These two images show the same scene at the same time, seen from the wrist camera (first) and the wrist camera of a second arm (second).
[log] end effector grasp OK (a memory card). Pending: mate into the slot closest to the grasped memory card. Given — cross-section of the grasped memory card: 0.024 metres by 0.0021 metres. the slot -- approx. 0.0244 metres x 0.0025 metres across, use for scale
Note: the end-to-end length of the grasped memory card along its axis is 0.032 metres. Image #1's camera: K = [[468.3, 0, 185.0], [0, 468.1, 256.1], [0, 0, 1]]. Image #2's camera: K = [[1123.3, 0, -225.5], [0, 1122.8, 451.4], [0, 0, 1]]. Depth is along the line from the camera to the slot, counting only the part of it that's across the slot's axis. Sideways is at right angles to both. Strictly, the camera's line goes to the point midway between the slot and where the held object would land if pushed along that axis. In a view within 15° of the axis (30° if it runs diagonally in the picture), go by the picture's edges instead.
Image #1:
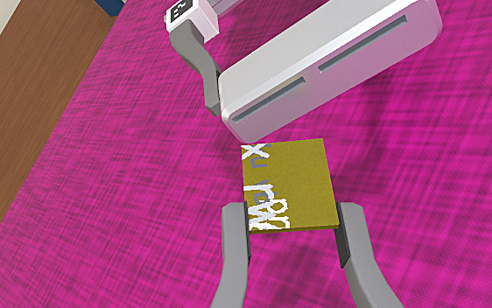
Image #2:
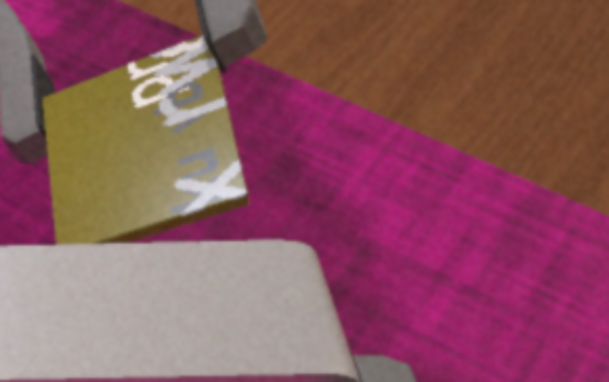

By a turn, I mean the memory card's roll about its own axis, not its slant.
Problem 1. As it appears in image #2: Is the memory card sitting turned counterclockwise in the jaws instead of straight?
no

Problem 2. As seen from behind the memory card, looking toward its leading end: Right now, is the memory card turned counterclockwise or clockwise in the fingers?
counterclockwise
